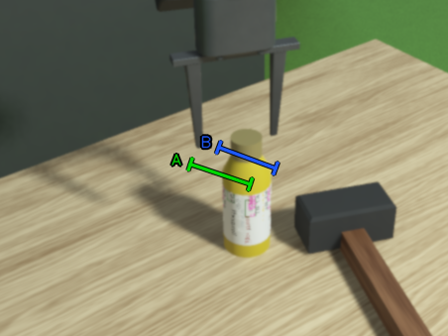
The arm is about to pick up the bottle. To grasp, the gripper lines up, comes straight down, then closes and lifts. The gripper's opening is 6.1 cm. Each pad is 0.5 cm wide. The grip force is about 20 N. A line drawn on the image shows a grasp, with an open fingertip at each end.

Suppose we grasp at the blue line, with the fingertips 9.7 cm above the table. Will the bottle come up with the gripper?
Yes.
